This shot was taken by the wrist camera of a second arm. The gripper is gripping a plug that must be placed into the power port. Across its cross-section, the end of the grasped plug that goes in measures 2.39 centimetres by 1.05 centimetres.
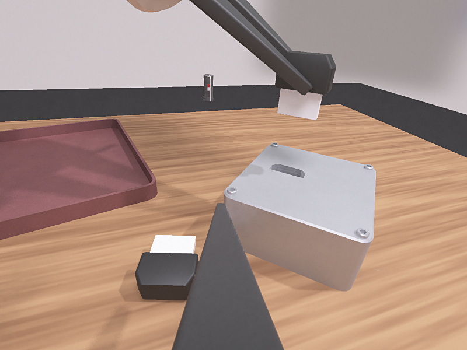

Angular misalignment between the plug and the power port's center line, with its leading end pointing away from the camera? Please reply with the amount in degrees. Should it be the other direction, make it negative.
0
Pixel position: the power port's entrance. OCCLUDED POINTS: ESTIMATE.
(287, 170)
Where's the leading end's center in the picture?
(298, 114)
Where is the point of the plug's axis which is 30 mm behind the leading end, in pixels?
(307, 62)
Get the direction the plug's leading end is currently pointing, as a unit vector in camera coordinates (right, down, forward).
[-0.05, 0.86, 0.51]
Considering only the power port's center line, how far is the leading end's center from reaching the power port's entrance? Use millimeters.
40 mm
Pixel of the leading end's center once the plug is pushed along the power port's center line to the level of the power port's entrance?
(287, 170)
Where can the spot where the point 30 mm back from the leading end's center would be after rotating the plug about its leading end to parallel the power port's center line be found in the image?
(307, 63)
